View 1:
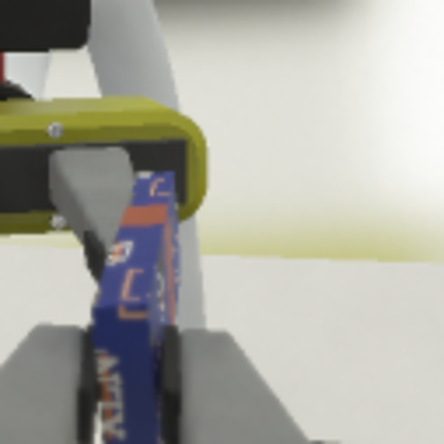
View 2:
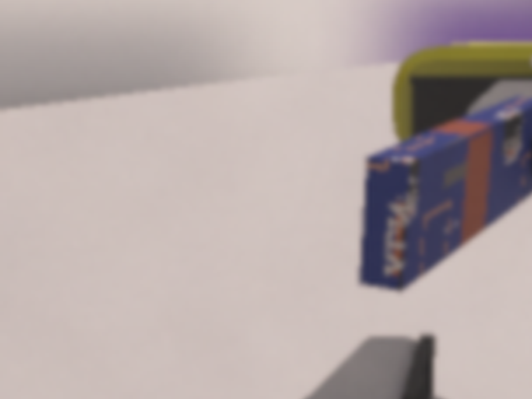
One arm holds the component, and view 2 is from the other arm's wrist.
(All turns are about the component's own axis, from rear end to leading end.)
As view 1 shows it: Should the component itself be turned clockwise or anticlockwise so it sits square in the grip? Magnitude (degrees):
clockwise, 6°
